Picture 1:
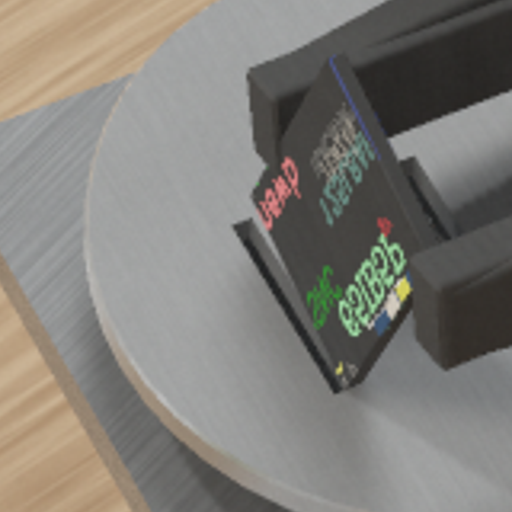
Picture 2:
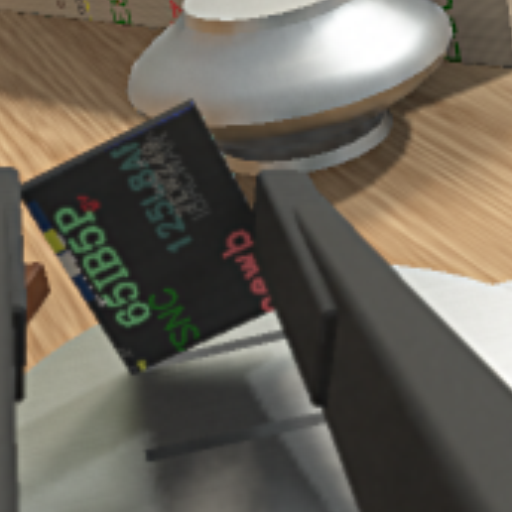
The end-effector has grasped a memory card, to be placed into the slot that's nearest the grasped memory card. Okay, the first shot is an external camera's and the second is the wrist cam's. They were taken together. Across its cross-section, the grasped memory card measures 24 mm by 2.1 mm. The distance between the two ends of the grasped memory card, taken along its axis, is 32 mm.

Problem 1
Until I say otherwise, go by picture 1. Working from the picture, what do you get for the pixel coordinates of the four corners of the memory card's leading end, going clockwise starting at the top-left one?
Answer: [249, 196], [266, 190], [362, 383], [345, 389]
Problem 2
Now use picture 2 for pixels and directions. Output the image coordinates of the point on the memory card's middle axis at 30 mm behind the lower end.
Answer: [111, 158]
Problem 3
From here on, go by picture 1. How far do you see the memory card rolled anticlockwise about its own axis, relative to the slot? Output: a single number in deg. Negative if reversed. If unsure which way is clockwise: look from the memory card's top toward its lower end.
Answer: 0
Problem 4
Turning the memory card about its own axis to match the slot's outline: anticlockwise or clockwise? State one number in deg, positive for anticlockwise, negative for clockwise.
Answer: 0
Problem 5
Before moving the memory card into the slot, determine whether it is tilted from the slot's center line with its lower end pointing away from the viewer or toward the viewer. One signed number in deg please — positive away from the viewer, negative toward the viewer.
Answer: 9
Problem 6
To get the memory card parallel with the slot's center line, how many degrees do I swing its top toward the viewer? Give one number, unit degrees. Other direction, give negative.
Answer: -9
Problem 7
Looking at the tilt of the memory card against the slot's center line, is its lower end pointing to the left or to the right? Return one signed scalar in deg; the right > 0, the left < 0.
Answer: -12
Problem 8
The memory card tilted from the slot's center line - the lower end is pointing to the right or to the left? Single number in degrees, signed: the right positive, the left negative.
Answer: -12
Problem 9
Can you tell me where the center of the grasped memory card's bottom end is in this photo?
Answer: [305, 289]
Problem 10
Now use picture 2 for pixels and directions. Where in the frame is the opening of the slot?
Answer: [221, 348]
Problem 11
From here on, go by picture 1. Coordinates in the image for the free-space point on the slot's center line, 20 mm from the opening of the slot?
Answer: [303, 193]
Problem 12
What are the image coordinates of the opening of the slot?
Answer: [292, 305]
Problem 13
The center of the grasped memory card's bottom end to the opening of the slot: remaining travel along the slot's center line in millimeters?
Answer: 3.0 mm
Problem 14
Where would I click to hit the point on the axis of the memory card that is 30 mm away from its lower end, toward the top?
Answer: [381, 164]
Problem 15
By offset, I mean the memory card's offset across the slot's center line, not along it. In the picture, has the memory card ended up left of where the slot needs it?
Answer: No
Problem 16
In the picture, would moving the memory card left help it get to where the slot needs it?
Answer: Yes
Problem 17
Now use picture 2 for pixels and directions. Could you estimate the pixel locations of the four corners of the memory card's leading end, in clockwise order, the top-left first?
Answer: [129, 367], [296, 290], [299, 299], [132, 376]
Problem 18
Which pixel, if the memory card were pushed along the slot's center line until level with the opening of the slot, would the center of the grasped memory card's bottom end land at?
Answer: [217, 353]
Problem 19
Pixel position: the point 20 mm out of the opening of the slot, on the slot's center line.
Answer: [189, 215]
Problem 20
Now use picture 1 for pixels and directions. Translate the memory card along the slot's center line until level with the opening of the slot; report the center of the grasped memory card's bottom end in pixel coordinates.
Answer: [303, 305]
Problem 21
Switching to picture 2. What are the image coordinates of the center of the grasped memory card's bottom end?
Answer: [213, 334]
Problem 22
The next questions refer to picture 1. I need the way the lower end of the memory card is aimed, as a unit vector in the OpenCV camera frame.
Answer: [-0.25, 0.35, 0.90]
